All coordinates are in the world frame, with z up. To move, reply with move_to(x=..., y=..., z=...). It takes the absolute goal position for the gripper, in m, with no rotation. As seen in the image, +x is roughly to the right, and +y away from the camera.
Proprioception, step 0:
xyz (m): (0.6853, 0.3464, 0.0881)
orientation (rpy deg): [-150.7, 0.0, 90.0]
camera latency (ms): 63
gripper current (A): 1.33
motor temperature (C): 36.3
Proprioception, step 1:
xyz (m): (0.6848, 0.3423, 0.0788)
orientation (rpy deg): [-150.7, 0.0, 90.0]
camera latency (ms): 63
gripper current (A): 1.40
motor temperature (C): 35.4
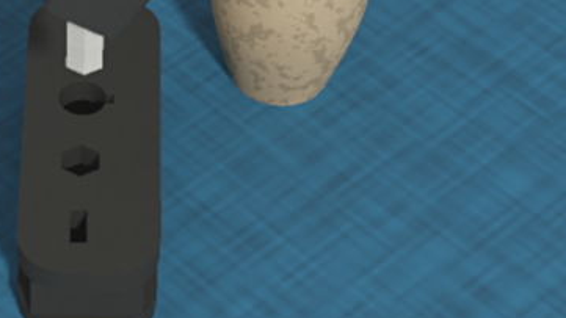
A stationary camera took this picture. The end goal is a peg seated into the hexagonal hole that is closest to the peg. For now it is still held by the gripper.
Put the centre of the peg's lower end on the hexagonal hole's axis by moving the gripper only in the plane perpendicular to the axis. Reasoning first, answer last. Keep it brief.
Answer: Now at (0.6848, 0.3423, 0.0788)
Move by (-0.0002, -0.0002, 0.0000)
x: 0.6848 - 0.0002 = 0.6846
y: 0.3423 - 0.0002 = 0.3421
z: 0.0788 + 0.0000 = 0.0788
=> move_to(x=0.6846, y=0.3421, z=0.0788)

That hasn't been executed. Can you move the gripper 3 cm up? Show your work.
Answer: Now at (0.6848, 0.3423, 0.0788)
Move by (0.0000, 0.0000, 0.0300)
x: 0.6848 + 0.0000 = 0.6848
y: 0.3423 + 0.0000 = 0.3423
z: 0.0788 + 0.0300 = 0.1088
=> move_to(x=0.6848, y=0.3423, z=0.1088)

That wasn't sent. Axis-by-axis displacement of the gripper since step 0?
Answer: (-0.0005, -0.0041, -0.0093)
